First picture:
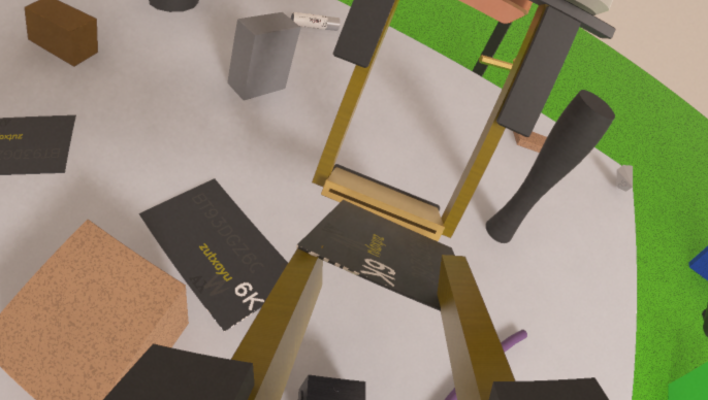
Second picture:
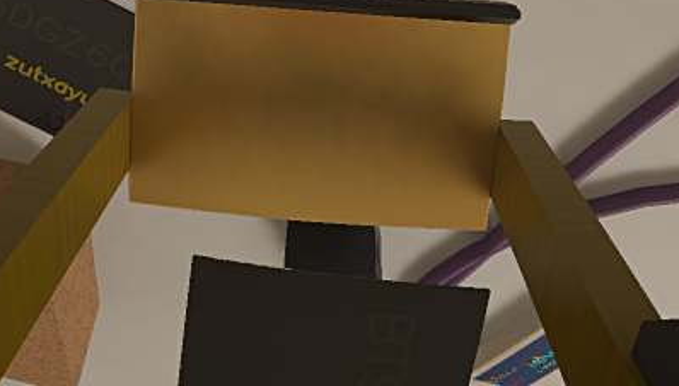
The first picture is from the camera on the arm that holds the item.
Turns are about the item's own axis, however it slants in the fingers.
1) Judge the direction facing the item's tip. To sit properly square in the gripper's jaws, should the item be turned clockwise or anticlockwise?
clockwise
